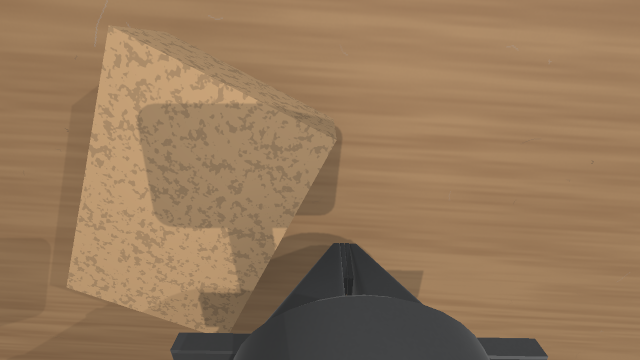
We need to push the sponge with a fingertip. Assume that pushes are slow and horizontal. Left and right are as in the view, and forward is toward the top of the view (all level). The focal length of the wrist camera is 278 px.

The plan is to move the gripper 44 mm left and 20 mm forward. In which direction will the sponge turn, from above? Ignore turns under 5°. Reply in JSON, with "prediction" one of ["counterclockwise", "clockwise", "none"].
{"prediction": "none"}

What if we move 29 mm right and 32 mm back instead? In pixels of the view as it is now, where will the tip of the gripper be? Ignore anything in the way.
(400, 303)
